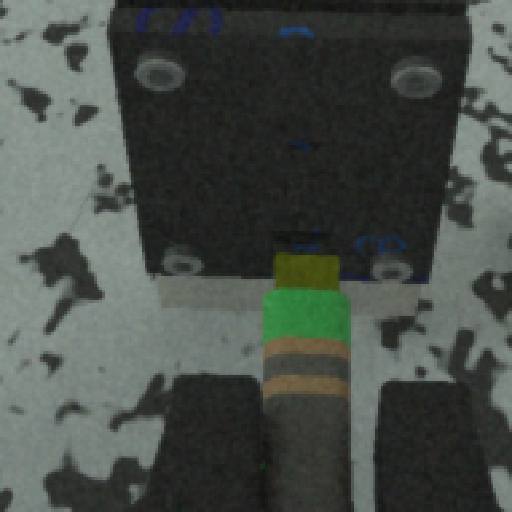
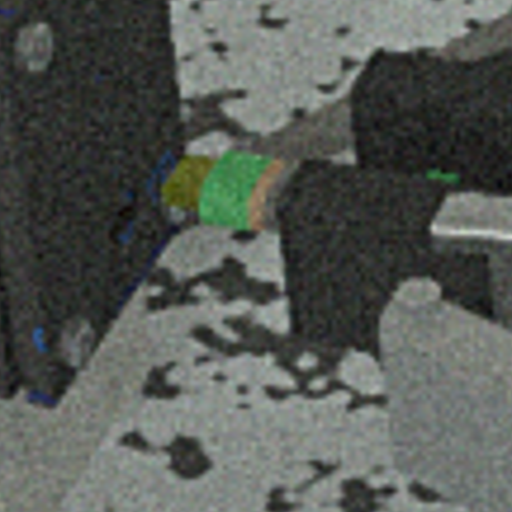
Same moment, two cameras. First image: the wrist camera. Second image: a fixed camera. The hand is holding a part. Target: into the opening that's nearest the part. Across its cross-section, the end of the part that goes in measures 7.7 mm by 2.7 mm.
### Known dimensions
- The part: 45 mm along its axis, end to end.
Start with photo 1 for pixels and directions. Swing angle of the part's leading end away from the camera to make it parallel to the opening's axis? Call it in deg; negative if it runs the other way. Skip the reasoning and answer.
-1
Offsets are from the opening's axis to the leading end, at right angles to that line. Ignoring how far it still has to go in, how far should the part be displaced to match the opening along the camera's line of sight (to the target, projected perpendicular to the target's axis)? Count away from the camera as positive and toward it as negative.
+6.5 mm
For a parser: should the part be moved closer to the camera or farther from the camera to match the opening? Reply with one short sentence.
It should be moved farther from the camera.
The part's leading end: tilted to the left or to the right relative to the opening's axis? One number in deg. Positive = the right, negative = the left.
-1
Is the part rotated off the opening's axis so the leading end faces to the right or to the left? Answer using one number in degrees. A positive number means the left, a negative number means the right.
1
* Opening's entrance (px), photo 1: (302, 237)
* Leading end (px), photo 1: (306, 260)
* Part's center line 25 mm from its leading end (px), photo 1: (307, 484)
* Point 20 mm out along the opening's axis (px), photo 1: (299, 395)
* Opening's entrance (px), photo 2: (123, 219)
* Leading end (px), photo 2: (174, 180)
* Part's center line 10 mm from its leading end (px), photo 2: (257, 193)
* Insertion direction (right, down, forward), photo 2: [-0.93, -0.15, 0.34]
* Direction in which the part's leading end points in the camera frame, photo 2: [-0.93, -0.13, 0.33]
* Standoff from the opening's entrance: 6.8 mm
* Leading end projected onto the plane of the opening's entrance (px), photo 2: (119, 171)
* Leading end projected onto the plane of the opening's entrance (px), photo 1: (307, 210)
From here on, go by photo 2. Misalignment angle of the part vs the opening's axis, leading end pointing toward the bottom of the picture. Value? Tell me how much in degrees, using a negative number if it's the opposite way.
1
